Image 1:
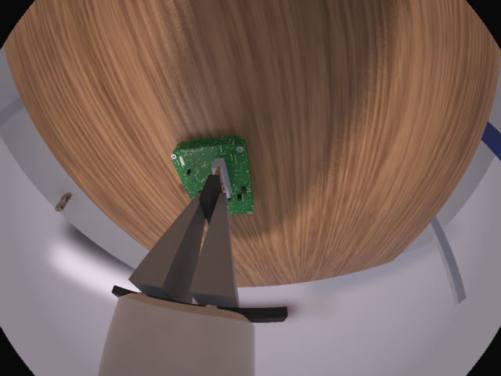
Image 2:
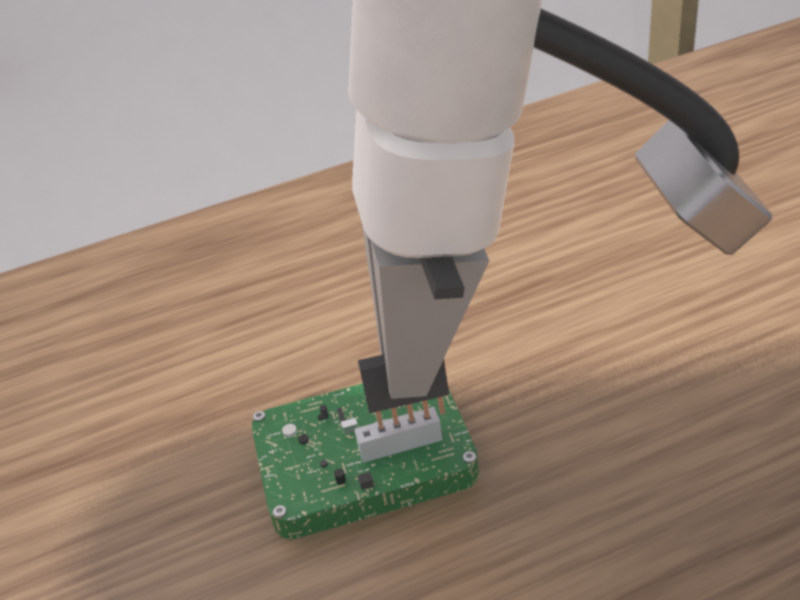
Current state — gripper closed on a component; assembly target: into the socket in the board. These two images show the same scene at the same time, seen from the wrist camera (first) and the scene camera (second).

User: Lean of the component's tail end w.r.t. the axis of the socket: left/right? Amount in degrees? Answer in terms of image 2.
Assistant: Left, 2°

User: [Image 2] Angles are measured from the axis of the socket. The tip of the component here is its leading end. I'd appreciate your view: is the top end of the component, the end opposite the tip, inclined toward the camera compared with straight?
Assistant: No

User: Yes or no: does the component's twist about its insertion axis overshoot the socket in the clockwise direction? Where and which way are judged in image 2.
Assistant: Yes

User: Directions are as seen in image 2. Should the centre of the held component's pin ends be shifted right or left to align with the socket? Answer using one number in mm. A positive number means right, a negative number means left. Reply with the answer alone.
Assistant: -8

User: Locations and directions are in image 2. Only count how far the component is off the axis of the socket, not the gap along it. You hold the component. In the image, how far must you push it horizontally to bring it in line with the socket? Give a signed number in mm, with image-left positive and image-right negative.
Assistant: +8 mm
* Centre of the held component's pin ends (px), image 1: [221, 180]
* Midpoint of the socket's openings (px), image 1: [221, 184]
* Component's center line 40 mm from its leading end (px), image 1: [209, 214]
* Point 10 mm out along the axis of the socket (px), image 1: [219, 191]
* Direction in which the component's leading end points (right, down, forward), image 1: [0.13, -0.73, 0.67]
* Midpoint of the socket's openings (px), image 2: [397, 424]
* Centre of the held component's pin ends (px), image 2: [411, 420]
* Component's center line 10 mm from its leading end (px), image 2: [409, 404]
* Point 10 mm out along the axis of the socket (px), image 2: [394, 411]
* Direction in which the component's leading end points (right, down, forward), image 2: [0.15, 0.83, 0.54]
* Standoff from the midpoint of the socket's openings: 3 mm
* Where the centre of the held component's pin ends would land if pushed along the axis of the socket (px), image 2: [412, 423]
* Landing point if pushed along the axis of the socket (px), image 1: [221, 178]

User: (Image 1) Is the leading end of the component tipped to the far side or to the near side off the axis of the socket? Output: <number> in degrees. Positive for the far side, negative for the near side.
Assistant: -3

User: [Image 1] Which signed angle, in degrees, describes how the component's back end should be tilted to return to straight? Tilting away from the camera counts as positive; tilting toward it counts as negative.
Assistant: -3°

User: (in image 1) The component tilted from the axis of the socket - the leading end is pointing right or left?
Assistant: Right

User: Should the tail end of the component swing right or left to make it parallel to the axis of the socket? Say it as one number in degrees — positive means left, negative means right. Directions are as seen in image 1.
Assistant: -6
